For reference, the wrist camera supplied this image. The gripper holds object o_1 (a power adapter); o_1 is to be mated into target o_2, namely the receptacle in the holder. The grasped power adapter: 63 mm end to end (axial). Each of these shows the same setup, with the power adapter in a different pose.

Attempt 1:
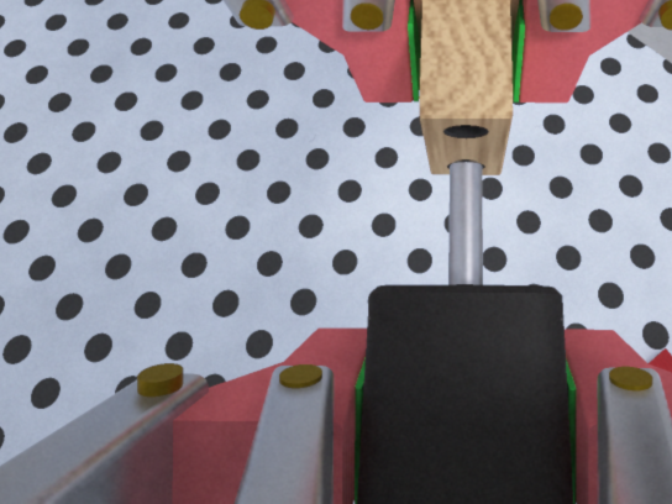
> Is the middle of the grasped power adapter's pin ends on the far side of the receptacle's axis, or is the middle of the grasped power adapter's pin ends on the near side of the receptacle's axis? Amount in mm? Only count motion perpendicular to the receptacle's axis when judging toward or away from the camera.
0.0 mm
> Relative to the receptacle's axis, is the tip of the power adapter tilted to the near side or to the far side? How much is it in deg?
0.0°
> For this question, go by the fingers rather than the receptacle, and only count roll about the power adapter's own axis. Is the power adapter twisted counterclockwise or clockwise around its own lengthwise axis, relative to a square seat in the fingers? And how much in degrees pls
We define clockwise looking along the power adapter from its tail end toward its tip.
0.0°
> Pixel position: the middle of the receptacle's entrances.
[466, 150]
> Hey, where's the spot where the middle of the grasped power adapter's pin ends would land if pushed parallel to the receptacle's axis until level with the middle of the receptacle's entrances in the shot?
[466, 150]

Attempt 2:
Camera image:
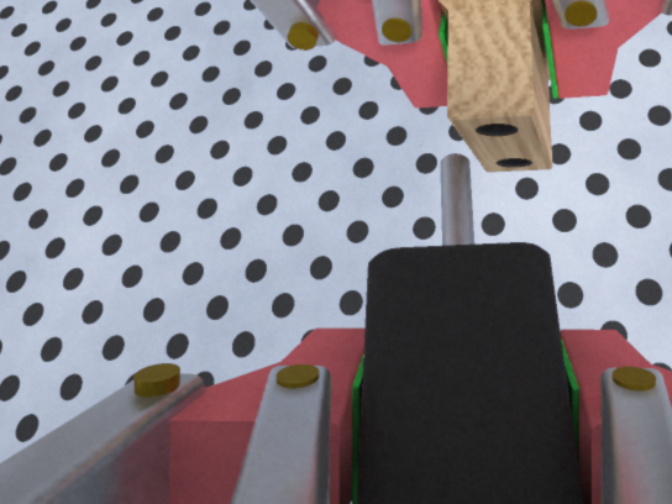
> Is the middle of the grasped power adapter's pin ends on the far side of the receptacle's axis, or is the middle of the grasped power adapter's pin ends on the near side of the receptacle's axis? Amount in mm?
1.8 mm to the far side
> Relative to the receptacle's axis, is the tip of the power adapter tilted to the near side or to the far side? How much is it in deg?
15.4° to the far side
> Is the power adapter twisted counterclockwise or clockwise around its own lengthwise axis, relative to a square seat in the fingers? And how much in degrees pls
0.4° counterclockwise
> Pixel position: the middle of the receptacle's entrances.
[506, 147]
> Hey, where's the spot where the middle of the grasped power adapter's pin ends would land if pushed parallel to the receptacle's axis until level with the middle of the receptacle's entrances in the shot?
[456, 151]

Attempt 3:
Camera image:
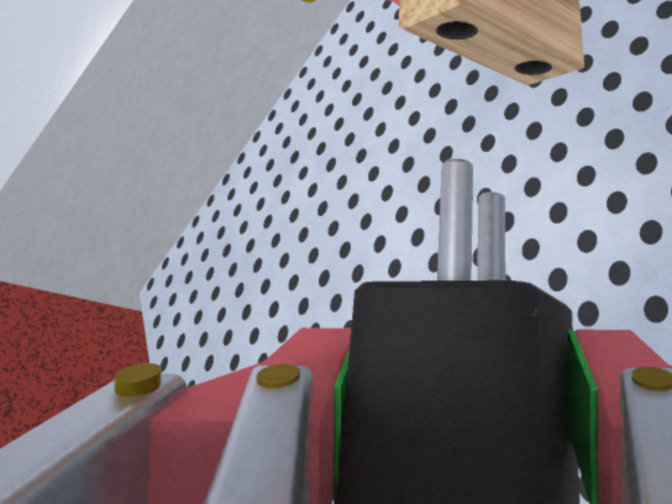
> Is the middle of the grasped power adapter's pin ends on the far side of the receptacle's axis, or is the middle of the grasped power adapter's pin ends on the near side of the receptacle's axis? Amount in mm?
2.5 mm to the far side
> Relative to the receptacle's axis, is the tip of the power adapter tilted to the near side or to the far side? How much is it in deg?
1.3° to the far side
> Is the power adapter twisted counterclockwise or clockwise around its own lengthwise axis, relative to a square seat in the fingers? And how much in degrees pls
16.4° counterclockwise
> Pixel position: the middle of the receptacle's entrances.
[497, 50]
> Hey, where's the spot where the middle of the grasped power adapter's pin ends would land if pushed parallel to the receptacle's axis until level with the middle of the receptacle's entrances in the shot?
[475, 57]

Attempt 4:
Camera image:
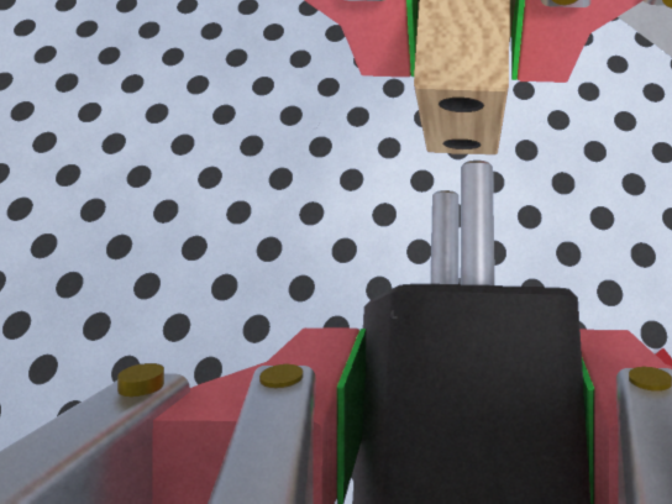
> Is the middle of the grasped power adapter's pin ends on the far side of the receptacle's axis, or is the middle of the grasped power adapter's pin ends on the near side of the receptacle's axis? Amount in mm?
2.3 mm to the far side
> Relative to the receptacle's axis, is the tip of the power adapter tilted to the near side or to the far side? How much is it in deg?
0.1° to the far side
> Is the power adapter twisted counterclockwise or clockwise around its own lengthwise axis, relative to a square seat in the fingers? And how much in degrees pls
14.5° clockwise
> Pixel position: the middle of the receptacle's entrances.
[461, 126]
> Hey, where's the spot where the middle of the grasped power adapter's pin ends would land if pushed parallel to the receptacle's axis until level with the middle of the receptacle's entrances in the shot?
[461, 131]

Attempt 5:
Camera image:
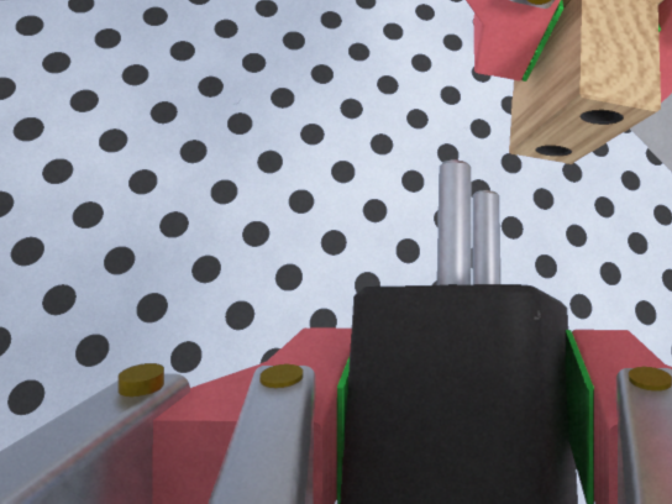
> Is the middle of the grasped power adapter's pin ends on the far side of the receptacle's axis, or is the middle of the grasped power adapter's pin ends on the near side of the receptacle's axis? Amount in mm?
5.2 mm to the near side
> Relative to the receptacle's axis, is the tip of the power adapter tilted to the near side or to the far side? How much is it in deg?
1.4° to the near side
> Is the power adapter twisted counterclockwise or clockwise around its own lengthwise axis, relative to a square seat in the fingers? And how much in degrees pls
14.4° counterclockwise
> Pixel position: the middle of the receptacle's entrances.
[575, 135]
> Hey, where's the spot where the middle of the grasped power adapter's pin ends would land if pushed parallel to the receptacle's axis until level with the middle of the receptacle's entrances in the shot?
[477, 117]

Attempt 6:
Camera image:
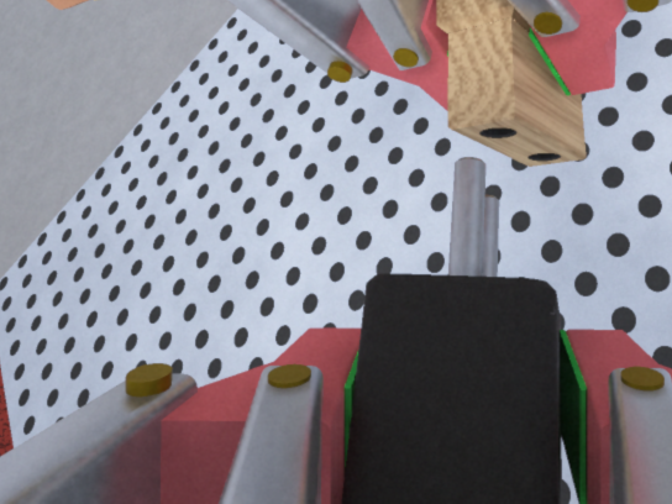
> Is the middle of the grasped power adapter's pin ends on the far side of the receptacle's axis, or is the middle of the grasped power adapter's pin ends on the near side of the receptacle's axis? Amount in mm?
16.8 mm to the near side
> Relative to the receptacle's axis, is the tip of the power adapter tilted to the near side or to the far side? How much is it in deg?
4.2° to the far side
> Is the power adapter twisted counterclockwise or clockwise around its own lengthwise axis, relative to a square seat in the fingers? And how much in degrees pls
8.1° counterclockwise
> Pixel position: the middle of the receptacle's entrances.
[522, 145]
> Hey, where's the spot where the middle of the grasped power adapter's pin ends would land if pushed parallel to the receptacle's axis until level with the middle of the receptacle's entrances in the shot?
[478, 118]

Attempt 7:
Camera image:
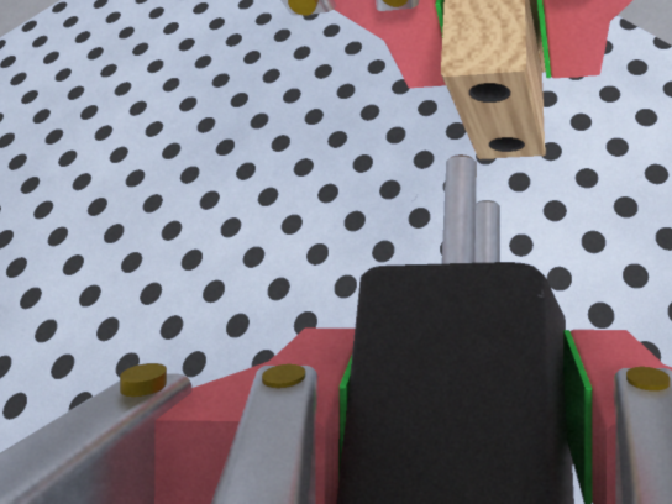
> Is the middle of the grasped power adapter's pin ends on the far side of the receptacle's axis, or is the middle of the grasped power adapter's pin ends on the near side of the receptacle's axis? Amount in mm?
0.8 mm to the far side
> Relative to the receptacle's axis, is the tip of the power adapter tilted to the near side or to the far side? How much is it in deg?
0.0°
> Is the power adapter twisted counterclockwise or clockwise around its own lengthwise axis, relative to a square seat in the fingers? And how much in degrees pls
12.6° counterclockwise
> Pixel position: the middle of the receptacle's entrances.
[498, 120]
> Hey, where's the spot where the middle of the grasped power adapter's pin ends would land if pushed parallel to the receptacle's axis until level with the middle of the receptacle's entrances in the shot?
[476, 122]

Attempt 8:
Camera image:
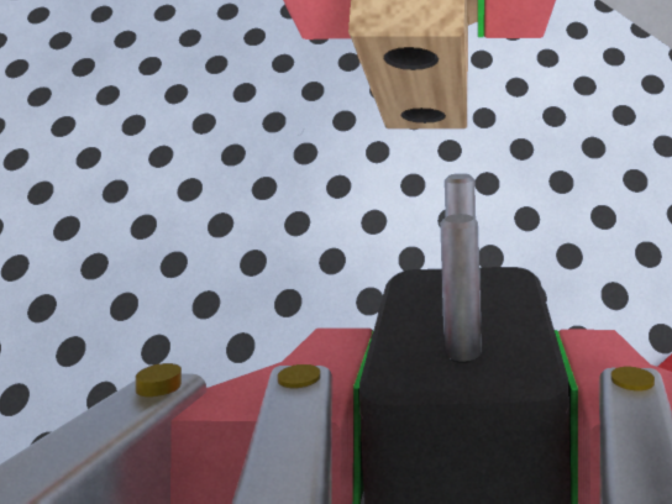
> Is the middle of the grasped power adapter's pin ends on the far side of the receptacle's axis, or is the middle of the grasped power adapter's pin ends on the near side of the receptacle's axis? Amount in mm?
6.9 mm to the far side
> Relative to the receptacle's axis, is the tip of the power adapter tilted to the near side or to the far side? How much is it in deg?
29.3° to the near side
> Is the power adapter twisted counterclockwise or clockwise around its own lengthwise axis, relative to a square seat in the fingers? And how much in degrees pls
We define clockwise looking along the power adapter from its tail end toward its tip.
0.5° clockwise
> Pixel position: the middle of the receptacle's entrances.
[417, 90]
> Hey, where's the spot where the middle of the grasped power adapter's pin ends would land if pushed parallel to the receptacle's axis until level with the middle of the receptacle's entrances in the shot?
[459, 109]
